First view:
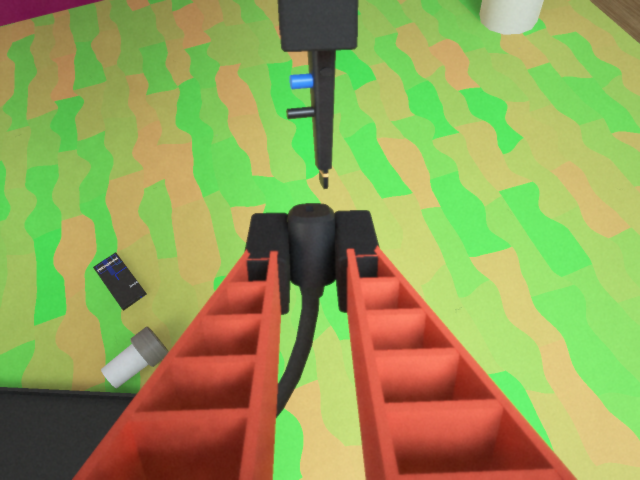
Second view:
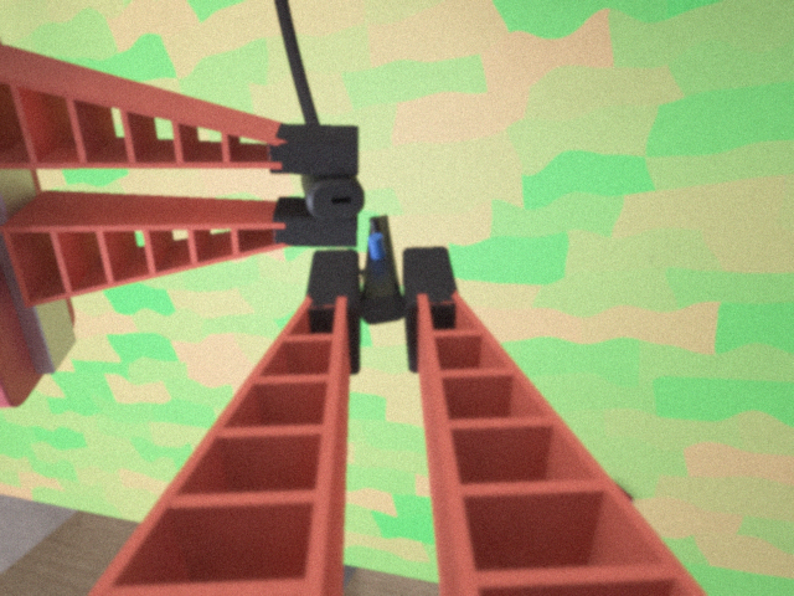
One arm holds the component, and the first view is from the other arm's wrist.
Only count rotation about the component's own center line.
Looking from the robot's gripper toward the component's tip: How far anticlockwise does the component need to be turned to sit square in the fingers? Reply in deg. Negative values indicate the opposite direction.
-9.0

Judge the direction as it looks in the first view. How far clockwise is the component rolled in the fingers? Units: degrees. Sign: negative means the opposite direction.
-9.0

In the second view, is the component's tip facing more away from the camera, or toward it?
Away

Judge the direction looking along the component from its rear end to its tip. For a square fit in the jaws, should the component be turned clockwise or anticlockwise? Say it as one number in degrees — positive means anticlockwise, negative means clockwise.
-9.0
